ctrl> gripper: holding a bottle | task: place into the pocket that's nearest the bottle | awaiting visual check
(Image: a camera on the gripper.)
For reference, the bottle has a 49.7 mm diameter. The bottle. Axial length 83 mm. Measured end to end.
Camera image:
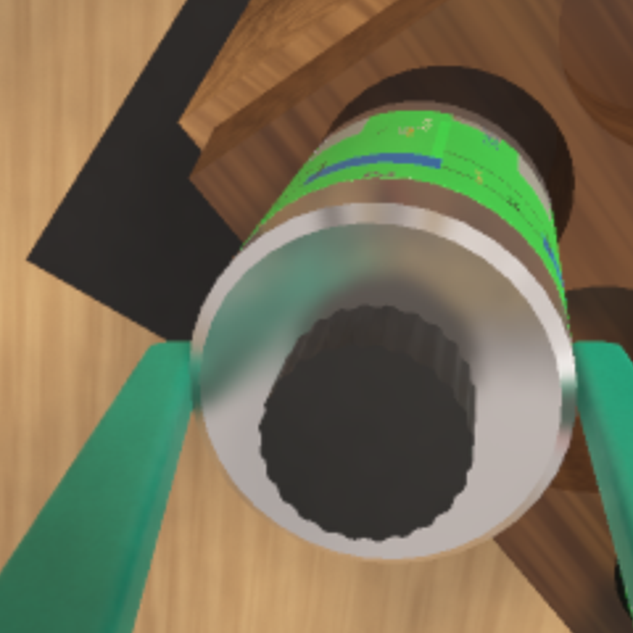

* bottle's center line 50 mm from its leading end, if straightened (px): (425, 374)

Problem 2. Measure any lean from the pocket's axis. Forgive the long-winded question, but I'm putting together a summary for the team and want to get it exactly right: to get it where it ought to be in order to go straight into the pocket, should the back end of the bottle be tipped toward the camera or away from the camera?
Away

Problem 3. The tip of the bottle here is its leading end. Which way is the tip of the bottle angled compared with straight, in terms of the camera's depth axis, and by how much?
Away from the camera, 8°
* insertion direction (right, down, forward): [0.02, -0.36, 0.93]
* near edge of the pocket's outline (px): (436, 65)
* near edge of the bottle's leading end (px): (415, 110)
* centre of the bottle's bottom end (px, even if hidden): (421, 227)
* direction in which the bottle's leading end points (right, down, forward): [0.11, -0.23, 0.97]

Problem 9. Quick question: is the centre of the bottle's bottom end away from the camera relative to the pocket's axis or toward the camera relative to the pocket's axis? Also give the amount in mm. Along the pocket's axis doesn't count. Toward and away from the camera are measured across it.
toward, 0.7 mm

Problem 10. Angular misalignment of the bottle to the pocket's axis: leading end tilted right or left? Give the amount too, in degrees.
right, 5 deg
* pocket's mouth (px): (443, 191)
